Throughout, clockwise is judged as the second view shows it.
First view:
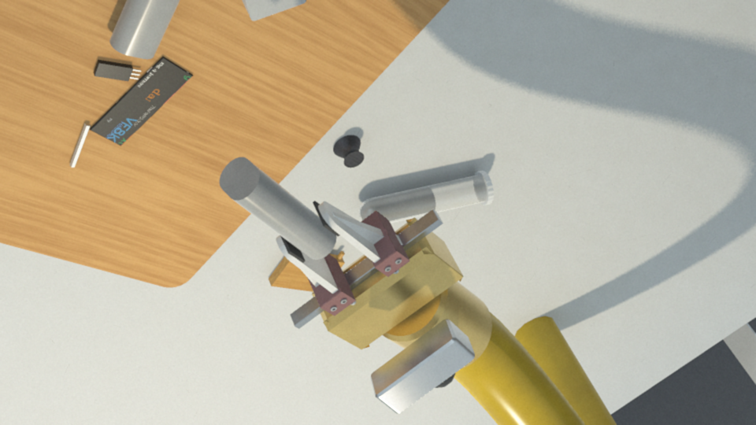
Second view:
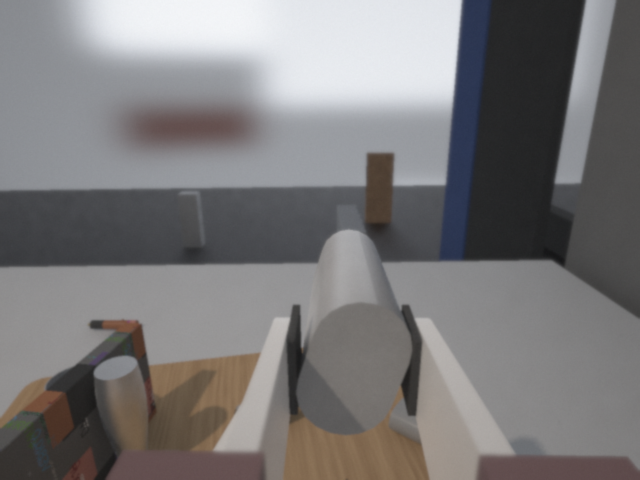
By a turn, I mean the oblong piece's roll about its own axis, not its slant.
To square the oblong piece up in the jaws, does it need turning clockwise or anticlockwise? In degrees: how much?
anticlockwise, 18°
